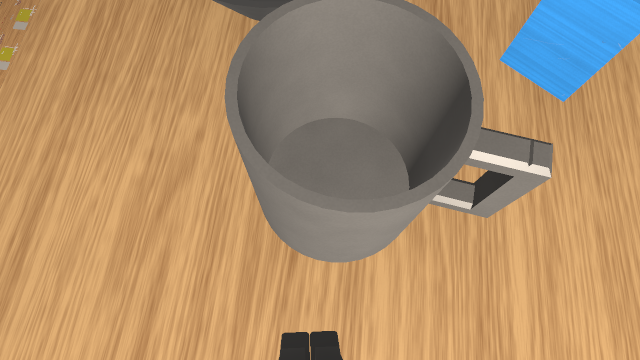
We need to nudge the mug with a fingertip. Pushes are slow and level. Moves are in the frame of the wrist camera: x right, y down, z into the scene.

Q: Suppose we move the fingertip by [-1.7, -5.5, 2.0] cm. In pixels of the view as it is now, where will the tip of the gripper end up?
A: [265, 168]

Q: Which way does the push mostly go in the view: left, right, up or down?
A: up

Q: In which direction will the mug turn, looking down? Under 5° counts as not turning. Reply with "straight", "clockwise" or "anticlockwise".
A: clockwise
